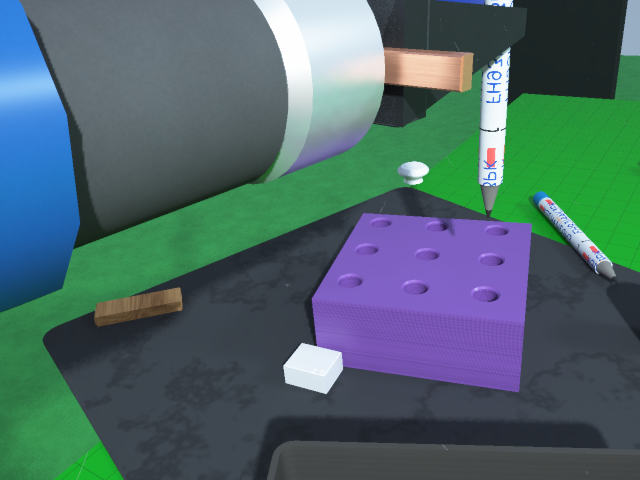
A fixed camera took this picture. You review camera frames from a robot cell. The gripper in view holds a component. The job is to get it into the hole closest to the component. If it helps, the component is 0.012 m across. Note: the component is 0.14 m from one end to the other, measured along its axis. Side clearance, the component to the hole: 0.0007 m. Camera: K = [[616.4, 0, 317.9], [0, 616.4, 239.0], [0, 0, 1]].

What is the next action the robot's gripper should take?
It's lined up and straight, so push it straight in.

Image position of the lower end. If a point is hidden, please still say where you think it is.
x=488, y=217

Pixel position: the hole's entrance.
x=485, y=293

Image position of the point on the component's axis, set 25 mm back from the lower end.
x=490, y=172

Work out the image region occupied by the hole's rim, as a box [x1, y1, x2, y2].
[472, 287, 498, 300]

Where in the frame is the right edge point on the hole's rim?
x=498, y=294

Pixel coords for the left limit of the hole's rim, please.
x=472, y=293

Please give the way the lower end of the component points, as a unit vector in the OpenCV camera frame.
[0.09, 0.88, 0.46]

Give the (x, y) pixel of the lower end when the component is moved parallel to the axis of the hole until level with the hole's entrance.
x=484, y=293
